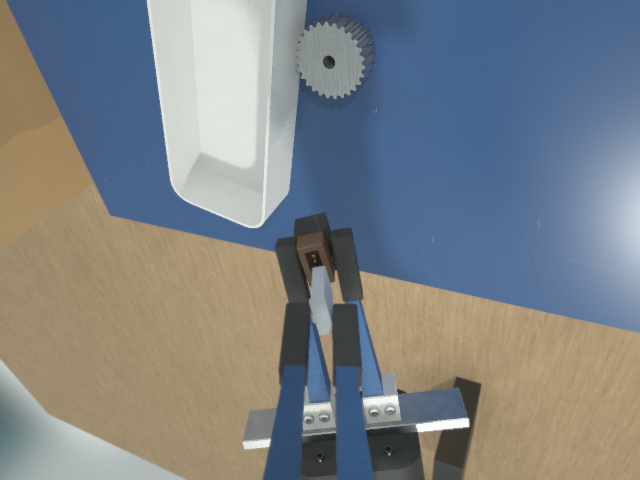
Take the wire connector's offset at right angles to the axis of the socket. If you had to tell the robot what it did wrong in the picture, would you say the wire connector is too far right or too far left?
I'd say it's too far right.

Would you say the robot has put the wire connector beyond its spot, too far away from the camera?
Yes

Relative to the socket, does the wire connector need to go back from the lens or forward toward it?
Forward toward the lens, 3 mm.

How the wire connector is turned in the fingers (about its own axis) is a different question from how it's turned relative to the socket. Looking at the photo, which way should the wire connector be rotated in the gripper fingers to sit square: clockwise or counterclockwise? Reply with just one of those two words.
clockwise

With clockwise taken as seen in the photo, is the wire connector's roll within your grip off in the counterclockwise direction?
Yes
